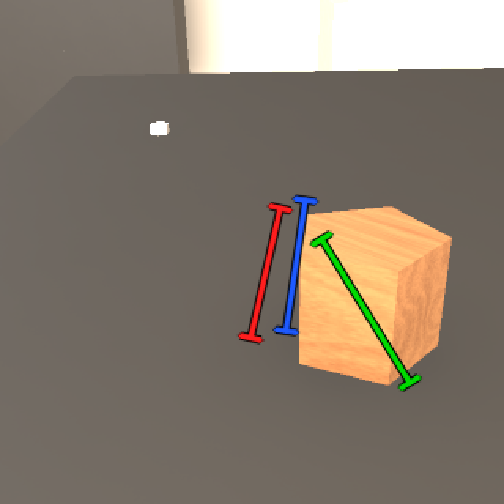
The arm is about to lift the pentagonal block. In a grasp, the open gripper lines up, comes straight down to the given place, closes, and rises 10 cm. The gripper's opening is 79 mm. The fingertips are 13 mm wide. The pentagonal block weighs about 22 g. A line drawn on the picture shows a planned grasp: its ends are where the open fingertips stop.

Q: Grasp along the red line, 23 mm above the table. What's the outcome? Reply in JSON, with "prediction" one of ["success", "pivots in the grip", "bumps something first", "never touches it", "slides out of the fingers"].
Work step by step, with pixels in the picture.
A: Open fingertips: (250, 337) and (280, 208)
Way in: clear.
Between the pads: nothing. They close 3 mm to the side of it.
Answer: {"prediction": "never touches it"}
